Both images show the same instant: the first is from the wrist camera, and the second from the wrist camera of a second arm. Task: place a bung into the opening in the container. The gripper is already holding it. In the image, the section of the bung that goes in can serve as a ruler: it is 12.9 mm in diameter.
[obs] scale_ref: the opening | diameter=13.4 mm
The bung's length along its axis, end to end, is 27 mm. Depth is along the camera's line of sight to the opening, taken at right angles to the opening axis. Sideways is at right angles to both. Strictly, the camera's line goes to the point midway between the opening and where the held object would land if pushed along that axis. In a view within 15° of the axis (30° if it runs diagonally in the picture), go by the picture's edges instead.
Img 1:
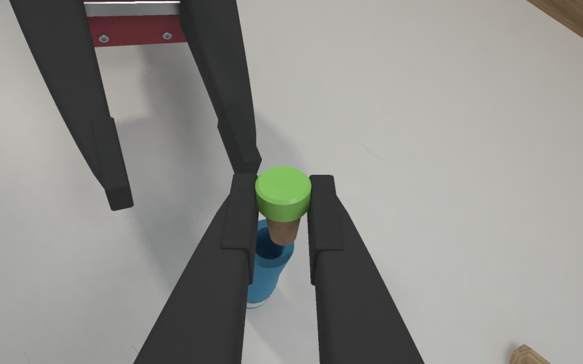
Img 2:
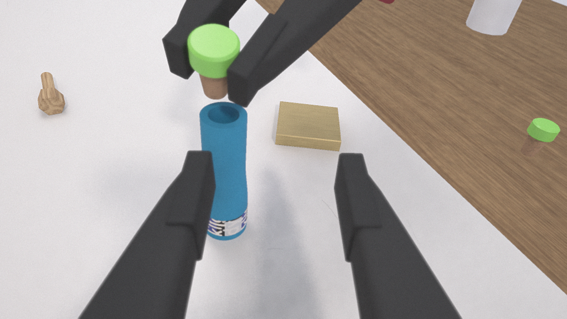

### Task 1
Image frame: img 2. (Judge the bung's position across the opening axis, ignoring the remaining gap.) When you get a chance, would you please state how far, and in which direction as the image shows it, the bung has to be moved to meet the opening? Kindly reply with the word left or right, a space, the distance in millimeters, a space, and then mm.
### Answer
right 3 mm
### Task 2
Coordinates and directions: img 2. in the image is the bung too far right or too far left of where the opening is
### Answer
too far left
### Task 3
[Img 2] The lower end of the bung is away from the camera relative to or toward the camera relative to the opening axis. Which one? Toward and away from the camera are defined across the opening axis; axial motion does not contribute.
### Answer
away
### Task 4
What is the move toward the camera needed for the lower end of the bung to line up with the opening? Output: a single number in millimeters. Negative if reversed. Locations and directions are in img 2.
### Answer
2
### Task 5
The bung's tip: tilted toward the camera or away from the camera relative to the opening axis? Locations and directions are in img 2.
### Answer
away
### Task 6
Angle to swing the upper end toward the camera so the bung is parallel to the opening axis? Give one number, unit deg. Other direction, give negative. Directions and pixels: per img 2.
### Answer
-20
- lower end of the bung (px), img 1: (283, 234)
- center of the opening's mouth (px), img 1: (269, 242)
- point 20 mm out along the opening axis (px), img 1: (277, 223)
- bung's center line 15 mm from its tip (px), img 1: (283, 207)
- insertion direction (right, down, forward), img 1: [-0.20, 0.48, 0.85]
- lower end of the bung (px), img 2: (215, 90)
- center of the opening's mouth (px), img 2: (223, 114)
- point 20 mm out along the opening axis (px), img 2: (223, 71)
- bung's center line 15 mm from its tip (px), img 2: (214, 64)
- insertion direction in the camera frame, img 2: [-0.09, 0.75, 0.65]
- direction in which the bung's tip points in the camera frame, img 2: [-0.14, 0.48, 0.86]
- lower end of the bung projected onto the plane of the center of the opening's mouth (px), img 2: (216, 111)
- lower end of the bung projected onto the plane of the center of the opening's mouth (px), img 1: (278, 244)
